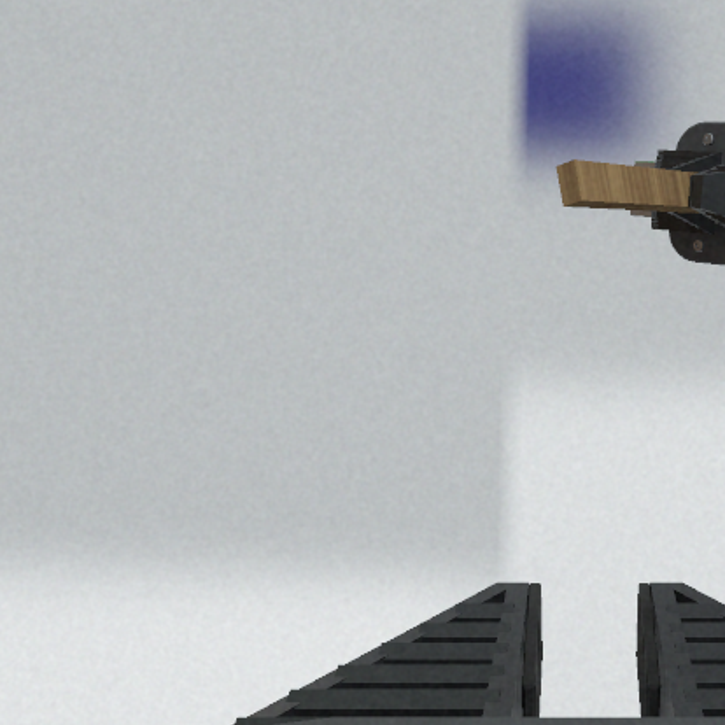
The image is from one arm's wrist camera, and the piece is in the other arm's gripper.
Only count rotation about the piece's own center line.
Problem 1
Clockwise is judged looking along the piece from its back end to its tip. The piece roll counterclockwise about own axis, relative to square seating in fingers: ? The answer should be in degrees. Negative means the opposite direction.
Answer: -17.8
